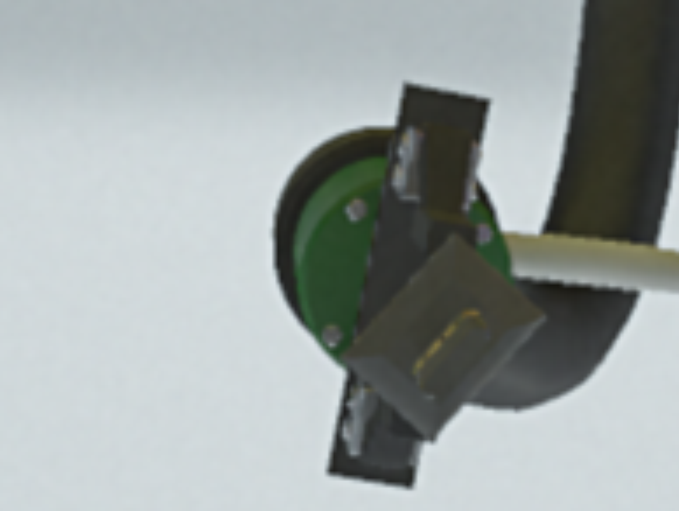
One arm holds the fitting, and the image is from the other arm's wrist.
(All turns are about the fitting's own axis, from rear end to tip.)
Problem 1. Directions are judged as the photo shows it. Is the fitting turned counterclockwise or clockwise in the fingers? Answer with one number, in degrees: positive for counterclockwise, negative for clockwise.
-32
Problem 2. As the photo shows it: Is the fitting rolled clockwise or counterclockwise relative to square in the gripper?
clockwise
